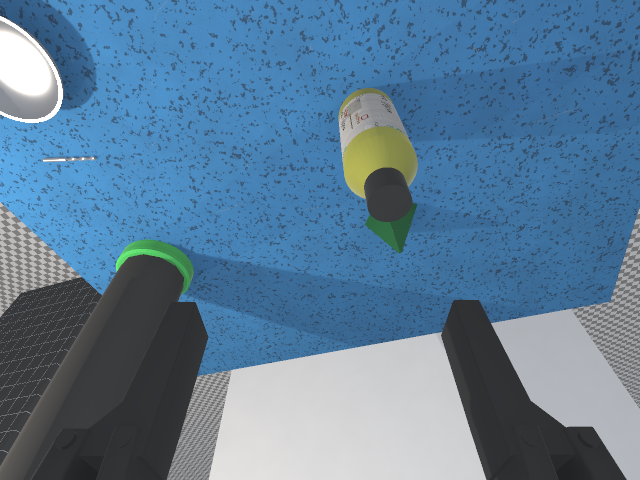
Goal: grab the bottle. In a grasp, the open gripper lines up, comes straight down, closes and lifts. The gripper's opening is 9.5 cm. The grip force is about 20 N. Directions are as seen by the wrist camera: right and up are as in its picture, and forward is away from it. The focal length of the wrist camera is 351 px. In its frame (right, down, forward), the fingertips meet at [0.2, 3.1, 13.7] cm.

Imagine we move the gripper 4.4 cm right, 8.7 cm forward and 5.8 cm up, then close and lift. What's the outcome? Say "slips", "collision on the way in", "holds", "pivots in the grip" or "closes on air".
holds
